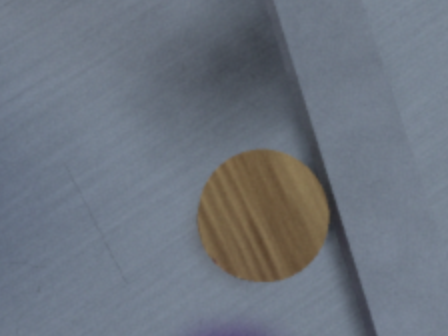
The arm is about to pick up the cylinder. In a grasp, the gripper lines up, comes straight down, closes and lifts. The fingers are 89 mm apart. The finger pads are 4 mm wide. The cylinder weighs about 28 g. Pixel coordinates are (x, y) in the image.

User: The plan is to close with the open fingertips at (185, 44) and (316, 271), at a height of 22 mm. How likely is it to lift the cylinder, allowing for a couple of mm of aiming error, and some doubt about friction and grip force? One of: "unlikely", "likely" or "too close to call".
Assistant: too close to call
